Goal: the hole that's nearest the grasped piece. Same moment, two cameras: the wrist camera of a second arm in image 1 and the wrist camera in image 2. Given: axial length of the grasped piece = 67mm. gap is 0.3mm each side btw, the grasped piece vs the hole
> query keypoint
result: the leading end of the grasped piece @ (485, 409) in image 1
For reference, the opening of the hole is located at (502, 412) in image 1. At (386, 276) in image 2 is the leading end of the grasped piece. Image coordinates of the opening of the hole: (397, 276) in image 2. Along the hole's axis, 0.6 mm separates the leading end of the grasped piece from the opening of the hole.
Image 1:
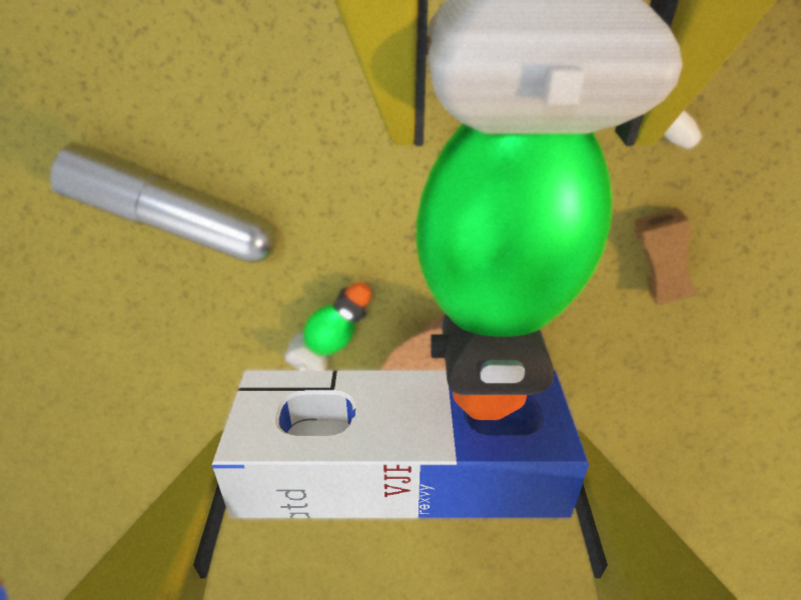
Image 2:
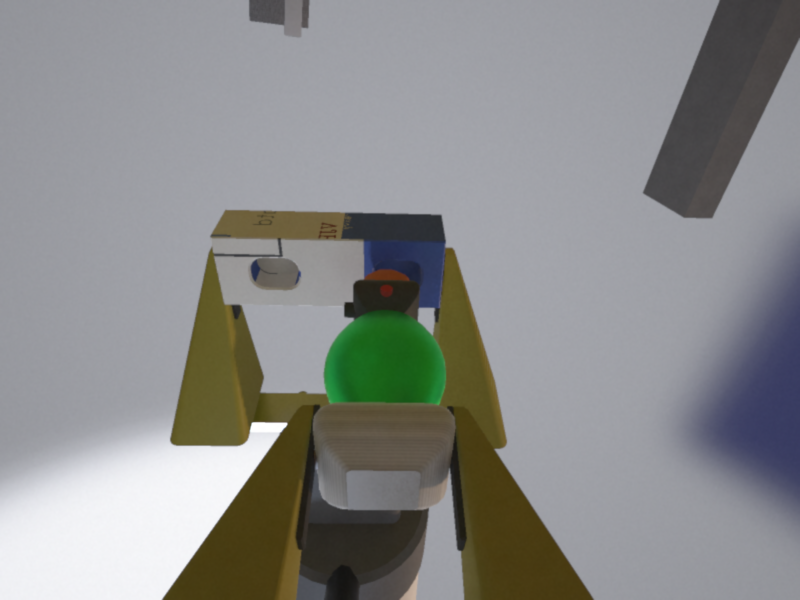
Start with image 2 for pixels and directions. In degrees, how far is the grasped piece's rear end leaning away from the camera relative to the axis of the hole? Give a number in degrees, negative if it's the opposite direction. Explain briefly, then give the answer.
Tip at (386, 276)
50 mm back along its center line: (384, 415)
If it were straight, that would be at (384, 415)
The difference has a component of 0.5 px further from the camera
At about 3.37 px/mm, that's 0.5 / 3.37 = 0.1 mm
Its rear end leans asin(0.1 / 50) = 0° that way
=> 0
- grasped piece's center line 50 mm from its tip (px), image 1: (523, 137)
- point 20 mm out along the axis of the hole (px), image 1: (517, 326)
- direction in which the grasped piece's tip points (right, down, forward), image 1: [0.00, 0.81, 0.58]
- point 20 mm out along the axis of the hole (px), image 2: (398, 320)
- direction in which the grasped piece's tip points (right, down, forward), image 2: [-0.01, -0.59, 0.80]
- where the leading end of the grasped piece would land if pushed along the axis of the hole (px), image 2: (386, 275)
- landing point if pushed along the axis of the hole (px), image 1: (485, 411)
